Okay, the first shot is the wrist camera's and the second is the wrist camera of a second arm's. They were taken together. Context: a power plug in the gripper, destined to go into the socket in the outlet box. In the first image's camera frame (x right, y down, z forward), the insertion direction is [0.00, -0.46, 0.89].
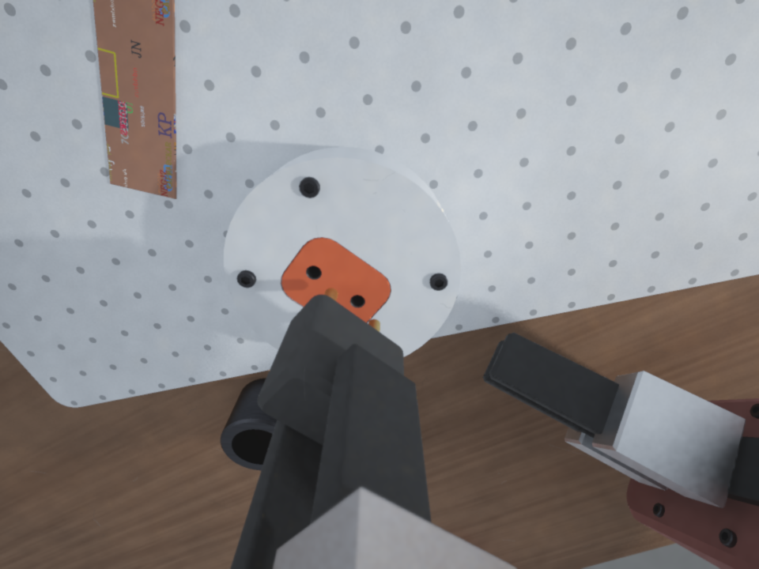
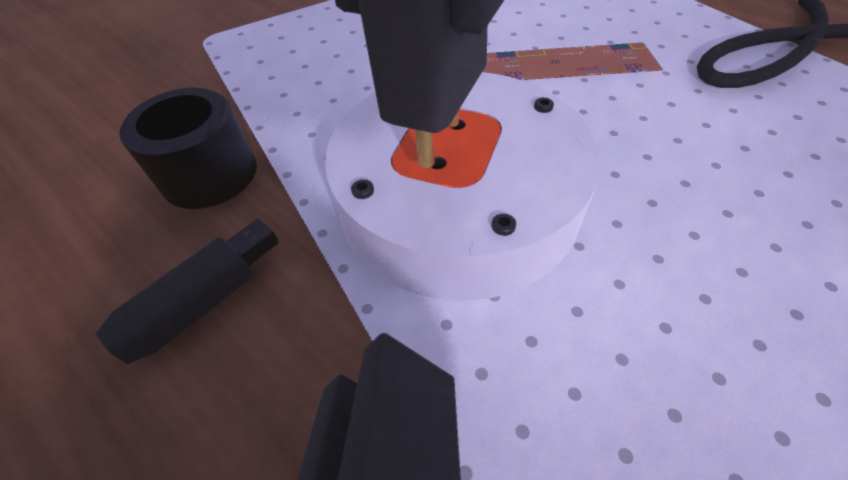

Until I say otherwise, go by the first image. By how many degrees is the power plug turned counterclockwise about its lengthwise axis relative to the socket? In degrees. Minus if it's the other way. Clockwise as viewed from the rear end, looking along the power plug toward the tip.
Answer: -3

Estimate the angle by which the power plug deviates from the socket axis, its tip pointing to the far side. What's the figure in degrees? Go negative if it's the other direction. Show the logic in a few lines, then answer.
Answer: If it were straight, the power plug would be seen about 32° from end-on
It's seen about 34° from end-on
Its rear end leans 34 - 32 = 2° to the far side, so its tip points to the near side
Answer: -2

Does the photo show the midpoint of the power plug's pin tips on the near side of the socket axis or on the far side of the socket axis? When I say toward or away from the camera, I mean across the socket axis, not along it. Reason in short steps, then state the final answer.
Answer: The first image: tip at (353, 308), socket at (336, 287)
The second image: tip at (439, 143), socket at (447, 142)
Let g be the gap along the axis, d the offset away from the first image's camera, and s the offset to the right in the first image
s ≈ 7.2 mm
In the first image it looks 5.8 mm out along the axis: 0.5 g + 0.87 d - 0.05 s = 5.8
In the second image it looks 0.0 mm out along the axis: 0.77 g - 0.09 d - 0.63 s = 0.0
Solving: g = 6.3 mm, d = 3.5 mm
Answer: Far side

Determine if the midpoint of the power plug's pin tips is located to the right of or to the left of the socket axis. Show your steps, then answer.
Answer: Tip at (353, 308), socket at (336, 287)
Gap along the axis ≈ 6.3 mm
Pushed straight in, it lands at (354, 298)
Its miss has a component of 20.2 px right
Scale that way ≈ 2.79 px/mm
Offset = 20.2 / 2.79 = 7.2 mm
Answer: Right

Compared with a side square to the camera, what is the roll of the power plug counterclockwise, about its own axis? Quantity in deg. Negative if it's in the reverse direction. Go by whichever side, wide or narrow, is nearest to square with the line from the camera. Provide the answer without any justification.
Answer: -30
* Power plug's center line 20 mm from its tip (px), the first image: (346, 345)
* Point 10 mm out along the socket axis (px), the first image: (332, 301)
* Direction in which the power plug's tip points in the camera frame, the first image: [0.04, -0.49, 0.87]
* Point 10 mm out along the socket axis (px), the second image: (447, 115)
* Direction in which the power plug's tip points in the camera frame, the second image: [0.07, 0.62, 0.78]
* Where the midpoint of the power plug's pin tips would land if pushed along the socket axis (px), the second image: (439, 159)
